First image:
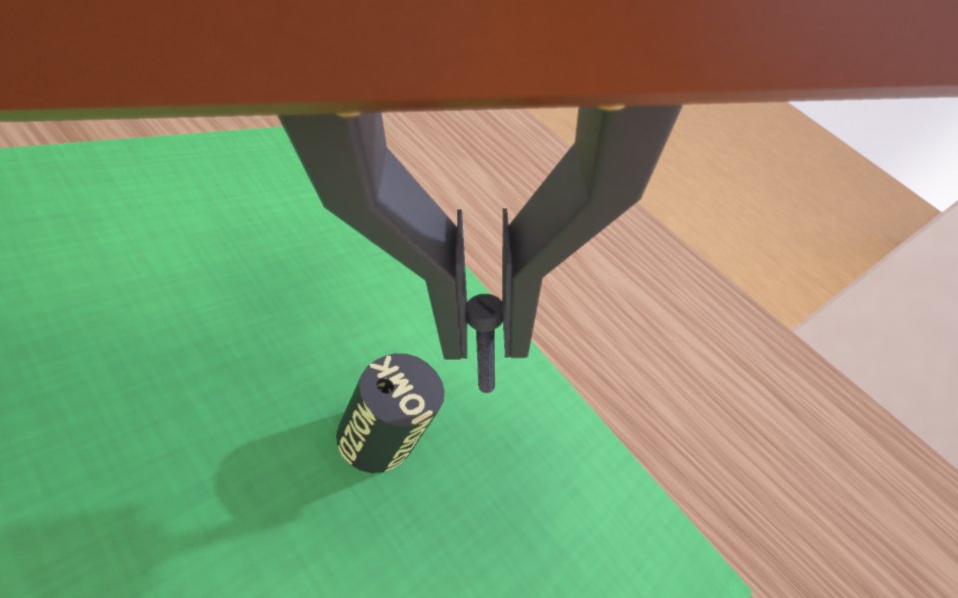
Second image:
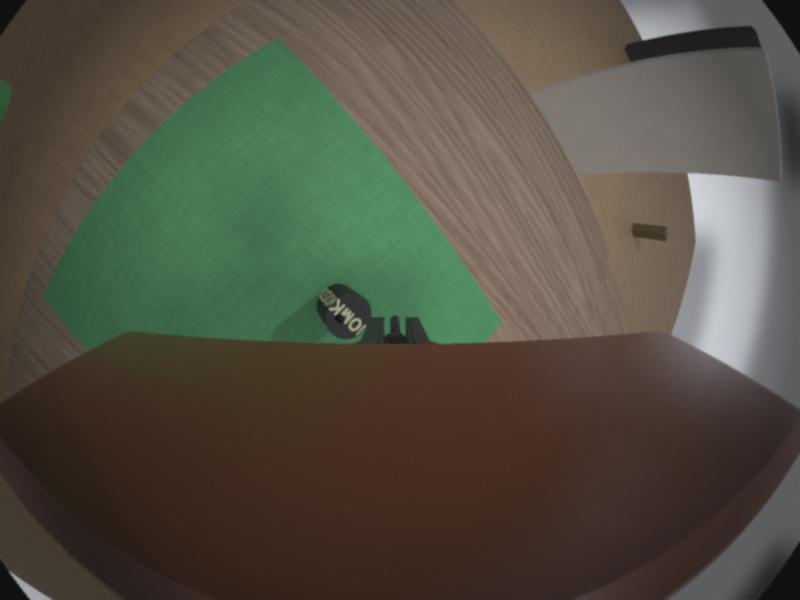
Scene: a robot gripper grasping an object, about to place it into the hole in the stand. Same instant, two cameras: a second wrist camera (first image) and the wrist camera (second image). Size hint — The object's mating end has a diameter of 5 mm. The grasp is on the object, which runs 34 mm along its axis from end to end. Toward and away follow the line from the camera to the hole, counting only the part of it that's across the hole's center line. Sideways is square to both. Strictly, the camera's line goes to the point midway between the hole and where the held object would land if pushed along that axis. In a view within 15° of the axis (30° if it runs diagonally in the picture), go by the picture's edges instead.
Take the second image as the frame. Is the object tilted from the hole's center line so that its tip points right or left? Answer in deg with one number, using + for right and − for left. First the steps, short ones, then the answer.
Tip at [394, 319]
30 mm back along its center line: [395, 341]
If it were straight, that would be at [423, 338]
The difference has a component of 25.9 px left
At about 2.11 px/mm, that's 25.9 / 2.11 = 12.3 mm
Its rear end leans asin(12.3 / 30) = 24° that way, so its tip points right
Answer: 24
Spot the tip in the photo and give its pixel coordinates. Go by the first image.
[486, 386]
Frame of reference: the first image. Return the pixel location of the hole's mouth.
[385, 385]
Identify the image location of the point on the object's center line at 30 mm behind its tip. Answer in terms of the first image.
[485, 317]
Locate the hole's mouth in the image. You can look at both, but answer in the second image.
[339, 318]
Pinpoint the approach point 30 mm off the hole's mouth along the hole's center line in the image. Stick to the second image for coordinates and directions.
[356, 338]
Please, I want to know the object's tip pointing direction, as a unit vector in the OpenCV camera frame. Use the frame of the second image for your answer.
[0.00, -0.24, 0.97]
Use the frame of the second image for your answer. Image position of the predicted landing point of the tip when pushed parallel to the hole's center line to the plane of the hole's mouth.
[386, 313]
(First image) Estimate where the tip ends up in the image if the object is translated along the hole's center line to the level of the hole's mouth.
[472, 406]
